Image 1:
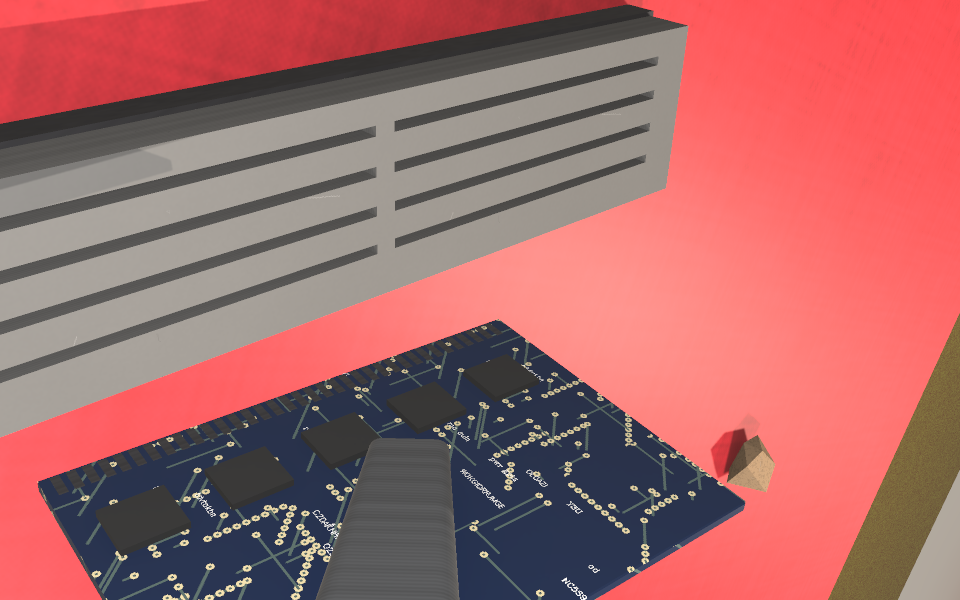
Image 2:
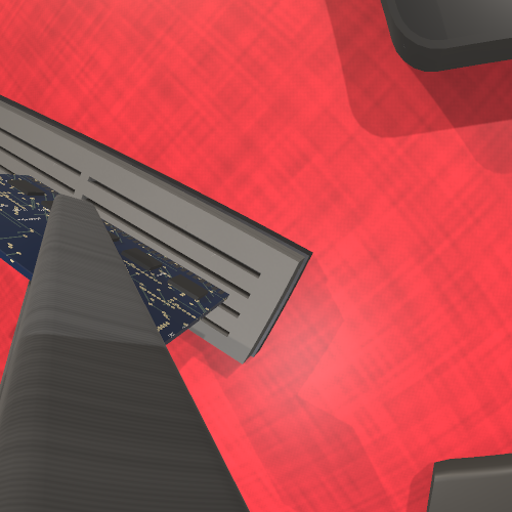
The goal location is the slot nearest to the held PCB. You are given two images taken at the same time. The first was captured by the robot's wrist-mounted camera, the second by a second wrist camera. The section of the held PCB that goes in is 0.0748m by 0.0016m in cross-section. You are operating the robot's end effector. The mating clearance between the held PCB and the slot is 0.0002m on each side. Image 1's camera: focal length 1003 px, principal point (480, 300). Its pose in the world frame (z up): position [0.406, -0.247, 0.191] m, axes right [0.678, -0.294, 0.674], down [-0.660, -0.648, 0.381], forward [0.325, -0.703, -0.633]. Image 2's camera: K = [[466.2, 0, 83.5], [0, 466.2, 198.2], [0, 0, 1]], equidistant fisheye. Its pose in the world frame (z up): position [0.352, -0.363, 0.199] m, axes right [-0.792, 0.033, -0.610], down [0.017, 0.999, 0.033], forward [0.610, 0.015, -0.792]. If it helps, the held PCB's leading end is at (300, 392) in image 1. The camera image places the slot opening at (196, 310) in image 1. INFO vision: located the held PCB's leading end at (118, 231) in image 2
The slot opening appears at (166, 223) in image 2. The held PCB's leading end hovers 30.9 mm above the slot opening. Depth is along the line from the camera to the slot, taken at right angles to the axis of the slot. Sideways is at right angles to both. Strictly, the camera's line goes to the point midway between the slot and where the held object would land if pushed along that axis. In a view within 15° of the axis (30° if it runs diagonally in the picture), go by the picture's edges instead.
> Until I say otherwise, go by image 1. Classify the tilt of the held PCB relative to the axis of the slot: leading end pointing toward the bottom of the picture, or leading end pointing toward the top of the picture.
Up
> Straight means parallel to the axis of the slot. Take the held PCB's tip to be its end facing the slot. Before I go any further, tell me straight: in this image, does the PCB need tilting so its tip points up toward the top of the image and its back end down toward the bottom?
No
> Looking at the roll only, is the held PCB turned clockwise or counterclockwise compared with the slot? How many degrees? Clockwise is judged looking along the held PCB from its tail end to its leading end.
1° clockwise
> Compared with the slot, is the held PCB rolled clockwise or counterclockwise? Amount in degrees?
1° clockwise
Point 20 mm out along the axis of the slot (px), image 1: (260, 361)
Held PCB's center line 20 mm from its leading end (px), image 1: (376, 468)
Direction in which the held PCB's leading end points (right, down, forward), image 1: [-0.62, -0.45, 0.64]
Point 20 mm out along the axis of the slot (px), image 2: (137, 227)
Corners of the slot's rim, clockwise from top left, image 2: (91, 177), (258, 271), (255, 276), (89, 182)
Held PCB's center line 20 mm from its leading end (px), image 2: (81, 236)
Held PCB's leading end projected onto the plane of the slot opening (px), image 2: (167, 223)
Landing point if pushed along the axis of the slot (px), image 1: (196, 310)
